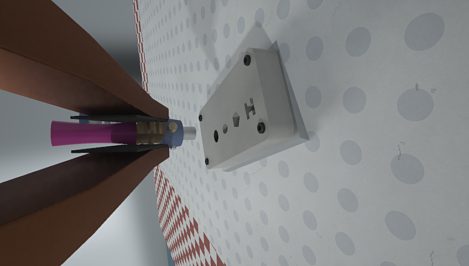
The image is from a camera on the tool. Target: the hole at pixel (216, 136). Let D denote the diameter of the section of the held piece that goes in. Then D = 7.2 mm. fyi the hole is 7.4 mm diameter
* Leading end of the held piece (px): (194, 133)
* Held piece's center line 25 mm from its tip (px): (146, 133)
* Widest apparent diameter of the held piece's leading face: 13 px
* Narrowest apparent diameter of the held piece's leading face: 4 px
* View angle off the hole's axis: 69°
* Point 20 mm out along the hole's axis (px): (184, 138)
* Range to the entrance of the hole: 15.4 cm

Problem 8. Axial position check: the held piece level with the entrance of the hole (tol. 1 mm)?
No
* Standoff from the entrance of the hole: 17 mm
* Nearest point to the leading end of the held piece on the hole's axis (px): (188, 138)
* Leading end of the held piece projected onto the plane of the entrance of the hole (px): (223, 131)

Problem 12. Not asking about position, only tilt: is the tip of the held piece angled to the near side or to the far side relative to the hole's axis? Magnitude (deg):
3° to the far side

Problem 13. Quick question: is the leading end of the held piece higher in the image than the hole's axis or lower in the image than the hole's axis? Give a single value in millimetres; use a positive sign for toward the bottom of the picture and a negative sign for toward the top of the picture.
-3

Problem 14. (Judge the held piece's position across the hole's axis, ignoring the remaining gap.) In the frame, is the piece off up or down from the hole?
up

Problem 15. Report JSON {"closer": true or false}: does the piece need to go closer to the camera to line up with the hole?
{"closer": false}

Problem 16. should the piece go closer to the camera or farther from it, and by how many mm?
farther from the camera, 12 mm

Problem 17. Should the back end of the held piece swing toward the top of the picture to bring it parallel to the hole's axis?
No

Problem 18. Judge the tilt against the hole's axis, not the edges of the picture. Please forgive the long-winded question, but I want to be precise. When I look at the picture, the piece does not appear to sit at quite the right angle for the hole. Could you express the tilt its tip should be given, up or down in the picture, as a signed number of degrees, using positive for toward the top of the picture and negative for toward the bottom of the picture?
+3°
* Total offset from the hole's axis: 13 mm
